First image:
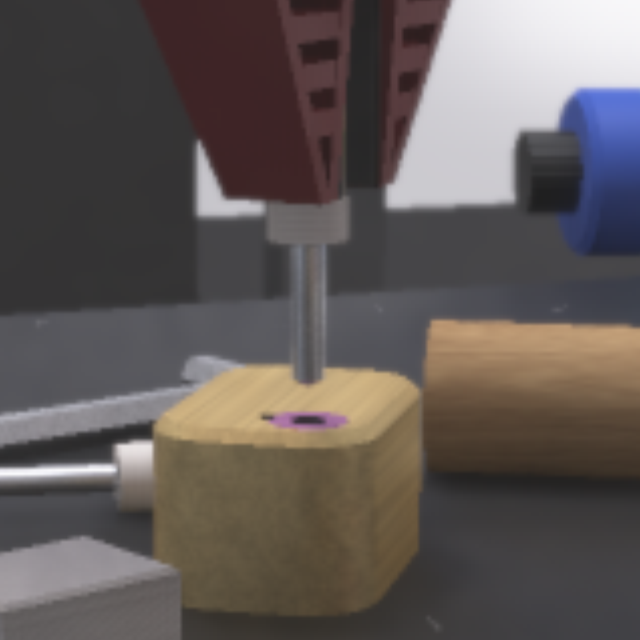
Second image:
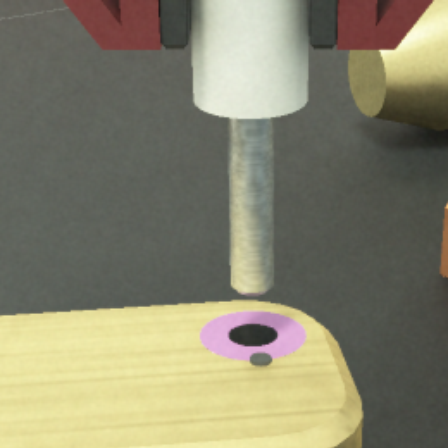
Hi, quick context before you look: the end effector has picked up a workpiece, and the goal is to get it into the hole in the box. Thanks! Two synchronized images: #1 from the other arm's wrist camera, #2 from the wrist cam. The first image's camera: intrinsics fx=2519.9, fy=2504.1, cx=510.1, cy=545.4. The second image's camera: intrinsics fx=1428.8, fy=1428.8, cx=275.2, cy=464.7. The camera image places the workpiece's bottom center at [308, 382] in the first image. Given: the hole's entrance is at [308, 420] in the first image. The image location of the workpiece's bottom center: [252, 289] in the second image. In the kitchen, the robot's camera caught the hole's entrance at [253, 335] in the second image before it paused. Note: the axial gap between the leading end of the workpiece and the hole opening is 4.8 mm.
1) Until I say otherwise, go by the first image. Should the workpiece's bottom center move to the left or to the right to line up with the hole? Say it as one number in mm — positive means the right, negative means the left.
0.0
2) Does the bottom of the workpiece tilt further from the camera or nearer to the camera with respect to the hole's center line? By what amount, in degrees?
0°
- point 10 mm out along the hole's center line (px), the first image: [308, 342]
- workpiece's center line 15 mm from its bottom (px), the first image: [307, 263]
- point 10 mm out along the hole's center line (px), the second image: [252, 237]
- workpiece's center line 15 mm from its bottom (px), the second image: [250, 132]
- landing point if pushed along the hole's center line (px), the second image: [252, 335]
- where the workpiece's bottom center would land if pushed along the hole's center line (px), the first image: [308, 420]
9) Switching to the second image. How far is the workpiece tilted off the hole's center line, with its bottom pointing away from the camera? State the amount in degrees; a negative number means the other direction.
1
